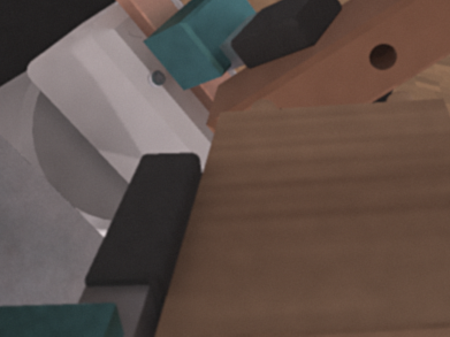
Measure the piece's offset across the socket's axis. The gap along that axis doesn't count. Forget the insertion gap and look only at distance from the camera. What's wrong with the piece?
Too close to the camera.
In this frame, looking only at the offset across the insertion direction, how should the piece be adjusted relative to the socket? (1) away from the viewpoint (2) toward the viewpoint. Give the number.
1
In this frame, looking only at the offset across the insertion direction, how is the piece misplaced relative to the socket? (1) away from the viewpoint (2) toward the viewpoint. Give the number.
2
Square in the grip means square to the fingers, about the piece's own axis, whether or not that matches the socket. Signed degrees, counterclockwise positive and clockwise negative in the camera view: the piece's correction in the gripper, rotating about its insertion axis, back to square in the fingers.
-2°
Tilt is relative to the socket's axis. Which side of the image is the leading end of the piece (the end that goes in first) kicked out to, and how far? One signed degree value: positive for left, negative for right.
-4°
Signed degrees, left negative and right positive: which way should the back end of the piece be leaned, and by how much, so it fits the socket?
+4°
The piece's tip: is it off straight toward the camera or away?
Toward, by 5°.
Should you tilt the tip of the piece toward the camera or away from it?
away
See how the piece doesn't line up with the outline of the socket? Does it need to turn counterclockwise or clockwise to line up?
counterclockwise
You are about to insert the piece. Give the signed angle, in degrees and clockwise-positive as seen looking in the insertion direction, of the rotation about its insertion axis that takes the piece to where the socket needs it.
-29°
